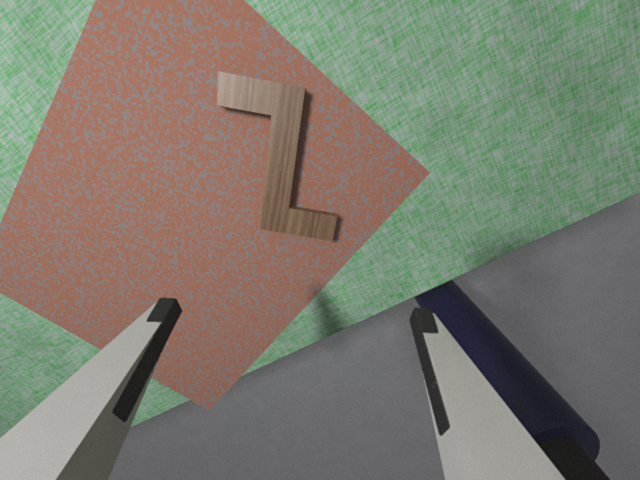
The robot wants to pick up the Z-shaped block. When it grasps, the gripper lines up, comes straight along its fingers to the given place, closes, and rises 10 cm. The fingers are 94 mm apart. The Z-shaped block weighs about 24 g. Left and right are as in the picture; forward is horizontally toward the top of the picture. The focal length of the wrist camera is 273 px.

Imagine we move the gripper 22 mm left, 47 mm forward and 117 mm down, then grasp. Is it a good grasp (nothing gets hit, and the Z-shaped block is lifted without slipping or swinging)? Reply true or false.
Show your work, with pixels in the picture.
Open fingertips: (218, 165) and (342, 169)
Their height above the table: 7 mm
Way in: clear.
The fingers overlap it by 5 mm from their tips.
Width at the pads: 21 mm
Once gripped, the pads press on it about 5° from head-on.
Weight: about 24 g
Center of mass: (281, 163)
The pads can hold that.
Answer: true

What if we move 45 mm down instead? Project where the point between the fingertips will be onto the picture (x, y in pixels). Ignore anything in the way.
(303, 263)

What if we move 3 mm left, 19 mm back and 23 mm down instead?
(294, 314)

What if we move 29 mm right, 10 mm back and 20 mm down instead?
(359, 302)

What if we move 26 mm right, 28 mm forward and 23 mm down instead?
(357, 226)
